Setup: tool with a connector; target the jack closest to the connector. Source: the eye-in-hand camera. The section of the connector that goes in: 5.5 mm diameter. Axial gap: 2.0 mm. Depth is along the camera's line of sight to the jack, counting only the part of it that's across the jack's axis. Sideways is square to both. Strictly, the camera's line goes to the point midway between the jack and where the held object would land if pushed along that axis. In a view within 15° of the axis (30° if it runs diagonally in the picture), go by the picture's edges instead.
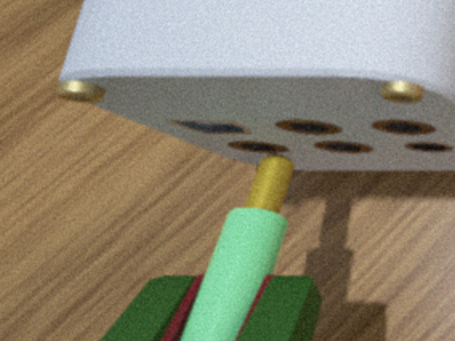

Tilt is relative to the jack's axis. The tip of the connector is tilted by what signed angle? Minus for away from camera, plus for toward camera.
-13°
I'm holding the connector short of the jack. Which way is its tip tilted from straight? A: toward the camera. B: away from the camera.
B
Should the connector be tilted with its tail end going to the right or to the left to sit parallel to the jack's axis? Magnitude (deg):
Right, 7 deg
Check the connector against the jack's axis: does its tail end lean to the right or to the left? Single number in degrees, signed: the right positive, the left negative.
-7
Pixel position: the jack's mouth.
(258, 147)
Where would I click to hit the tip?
(279, 159)
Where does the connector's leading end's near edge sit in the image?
(280, 154)
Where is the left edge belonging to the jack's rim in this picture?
(240, 145)
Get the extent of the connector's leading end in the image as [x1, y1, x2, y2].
[267, 154, 291, 164]
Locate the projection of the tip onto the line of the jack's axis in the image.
(256, 158)
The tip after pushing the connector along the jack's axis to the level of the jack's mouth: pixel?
(281, 147)
